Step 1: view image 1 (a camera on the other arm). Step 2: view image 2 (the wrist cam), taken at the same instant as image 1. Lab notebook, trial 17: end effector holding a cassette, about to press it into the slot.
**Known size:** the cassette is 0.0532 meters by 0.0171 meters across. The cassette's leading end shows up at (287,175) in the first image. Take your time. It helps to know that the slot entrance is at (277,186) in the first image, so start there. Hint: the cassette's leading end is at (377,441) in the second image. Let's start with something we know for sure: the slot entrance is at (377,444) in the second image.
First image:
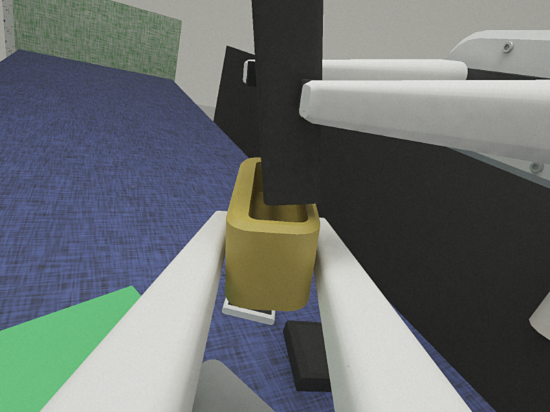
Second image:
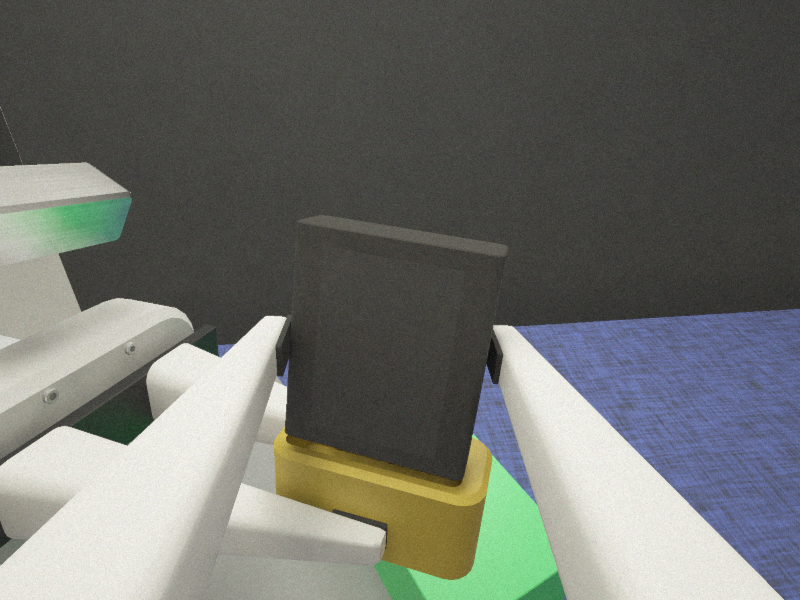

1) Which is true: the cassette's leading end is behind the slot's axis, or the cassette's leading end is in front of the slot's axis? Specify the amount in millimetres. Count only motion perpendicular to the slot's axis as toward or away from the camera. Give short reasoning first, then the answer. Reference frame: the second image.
The second image: leading end at (377,441), slot at (377,444)
The first image: leading end at (287,175), slot at (277,186)
Let g be the gap along the axis, d the offset away from the second image's camera, and s the offset to the right in the second image
s ≈ 0.0 mm
In the second image it looks 0.9 mm out along the axis: 0.76 g + 0.65 d = 0.9
In the first image it looks 3.3 mm across the axis (right is positive): -0.95 d - 0.32 s = 3.3
Solving: g = 4.2 mm, d = -3.5 mm
Answer: in front, 3.5 mm

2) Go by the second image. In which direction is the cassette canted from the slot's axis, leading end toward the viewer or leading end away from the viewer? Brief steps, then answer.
If it were straight, the cassette would be seen about 50° from end-on
It's seen about 56° from end-on
Its tail end leans 56 - 50 = 6° away from the viewer, so its leading end points toward the viewer
Answer: toward

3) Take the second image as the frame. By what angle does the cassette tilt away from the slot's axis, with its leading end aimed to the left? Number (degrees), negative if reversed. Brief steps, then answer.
Leading end at (377,441)
50 mm back along its center line: (397,278)
If it were straight, that would be at (387,284)
The difference has a component of 10.6 px to the right
At about 3.86 px/mm, that's 10.6 / 3.86 = 2.7 mm
Its tail end leans asin(2.7 / 50) = 3° that way, so its leading end points to the left
Answer: 3

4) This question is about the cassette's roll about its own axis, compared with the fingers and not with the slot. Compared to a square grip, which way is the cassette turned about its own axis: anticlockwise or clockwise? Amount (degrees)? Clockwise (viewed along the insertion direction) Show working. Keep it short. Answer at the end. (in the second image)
Across its leading end, its midline runs from (294,419) to (466,464)
Square in the fingers, that would run from (286,433) to (466,449)
So it's rolled about 17° clockwise
Answer: clockwise, 17°
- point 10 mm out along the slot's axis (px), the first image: (279,160)
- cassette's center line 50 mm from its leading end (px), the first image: (283,20)
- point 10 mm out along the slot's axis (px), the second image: (378,417)
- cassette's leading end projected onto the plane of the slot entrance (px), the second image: (376,452)
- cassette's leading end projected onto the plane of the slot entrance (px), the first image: (286,185)
